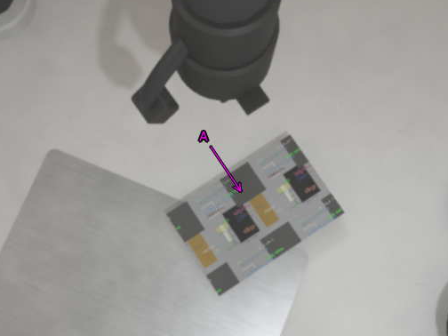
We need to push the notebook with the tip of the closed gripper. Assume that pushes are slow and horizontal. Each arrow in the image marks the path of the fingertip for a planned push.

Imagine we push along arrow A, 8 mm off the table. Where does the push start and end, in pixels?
From [210, 146] to [240, 190]

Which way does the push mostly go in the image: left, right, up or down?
down

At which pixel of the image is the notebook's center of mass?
[254, 214]

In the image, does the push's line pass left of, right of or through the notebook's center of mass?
Through it

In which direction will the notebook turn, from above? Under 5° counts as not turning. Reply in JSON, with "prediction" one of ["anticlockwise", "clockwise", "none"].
{"prediction": "none"}
